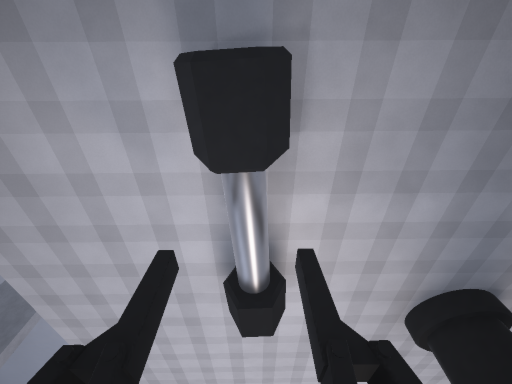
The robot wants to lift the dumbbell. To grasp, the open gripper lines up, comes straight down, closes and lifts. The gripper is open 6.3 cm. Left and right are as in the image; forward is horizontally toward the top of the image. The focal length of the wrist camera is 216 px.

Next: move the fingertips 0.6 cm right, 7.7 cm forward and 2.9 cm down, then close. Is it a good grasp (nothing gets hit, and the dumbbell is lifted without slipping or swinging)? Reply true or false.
false

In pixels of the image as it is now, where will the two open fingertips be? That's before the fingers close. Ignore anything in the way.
(175, 92) and (314, 91)

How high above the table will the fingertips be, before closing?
1.8 cm

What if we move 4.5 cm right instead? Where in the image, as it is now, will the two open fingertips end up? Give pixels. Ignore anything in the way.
(262, 259) and (380, 257)

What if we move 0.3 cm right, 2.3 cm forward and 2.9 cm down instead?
(188, 194) and (296, 192)

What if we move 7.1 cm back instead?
(196, 328) and (286, 326)
